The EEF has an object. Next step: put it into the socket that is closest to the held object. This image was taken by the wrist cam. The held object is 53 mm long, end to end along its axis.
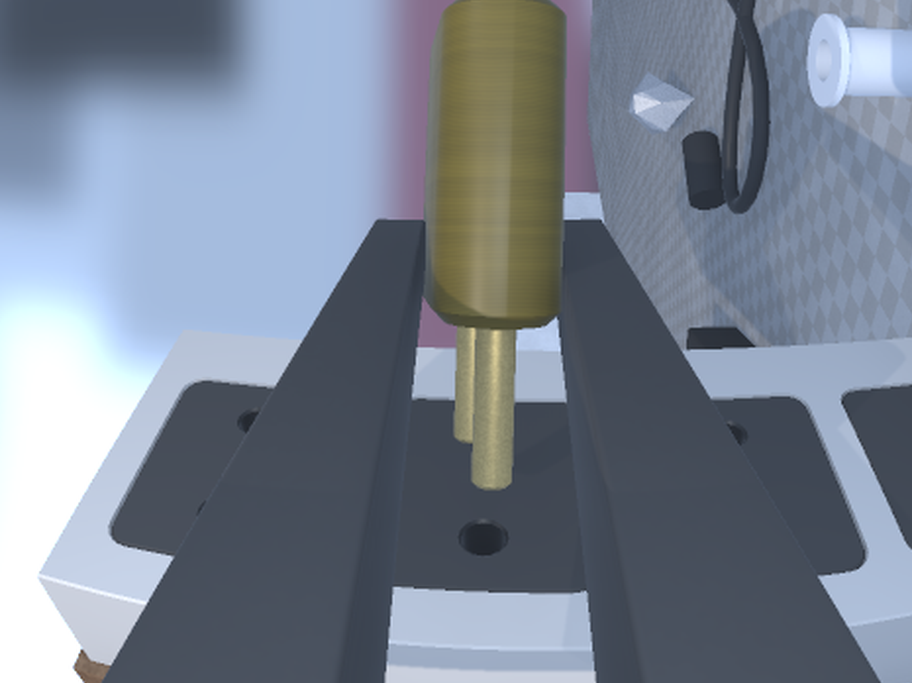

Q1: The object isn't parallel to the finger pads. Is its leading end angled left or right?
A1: left
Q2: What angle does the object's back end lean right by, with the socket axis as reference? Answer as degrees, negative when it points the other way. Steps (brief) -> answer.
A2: Leading end at (480, 460)
50 mm back along its center line: (491, 47)
If it were straight, that would be at (476, 52)
The difference has a component of 16.4 px right
At about 9.5 px/mm, that's 16.4 / 9.5 = 1.7 mm
Its back end leans asin(1.7 / 50) = 2° that way, so its leading end points left
=> 2
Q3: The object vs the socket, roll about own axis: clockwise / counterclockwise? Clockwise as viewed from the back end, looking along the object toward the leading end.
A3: counterclockwise
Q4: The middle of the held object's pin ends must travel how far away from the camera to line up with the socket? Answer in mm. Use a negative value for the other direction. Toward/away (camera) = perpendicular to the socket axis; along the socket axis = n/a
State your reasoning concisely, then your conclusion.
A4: Leading end at (480, 460), socket at (486, 484)
Gap along the axis ≈ 11.7 mm
Pushed straight in, it lands at (480, 521)
Its miss has a component of 36.8 px toward the camera
Scale that way ≈ 5.49 px/mm
Offset = 36.8 / 5.49 = 6.7 mm
=> 6.7
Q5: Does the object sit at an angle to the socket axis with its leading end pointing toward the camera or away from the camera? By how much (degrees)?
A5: toward, 29 degrees
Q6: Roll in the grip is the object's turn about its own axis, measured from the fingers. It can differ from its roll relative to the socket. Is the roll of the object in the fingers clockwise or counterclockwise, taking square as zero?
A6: counterclockwise
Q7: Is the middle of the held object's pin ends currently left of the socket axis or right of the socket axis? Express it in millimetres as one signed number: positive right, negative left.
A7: -0.8
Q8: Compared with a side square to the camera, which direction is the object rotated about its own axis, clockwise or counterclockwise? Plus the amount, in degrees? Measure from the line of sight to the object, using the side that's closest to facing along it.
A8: counterclockwise, 8 degrees
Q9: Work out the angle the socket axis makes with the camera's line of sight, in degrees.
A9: 42 degrees
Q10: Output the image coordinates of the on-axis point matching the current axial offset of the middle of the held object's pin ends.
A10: (486, 423)
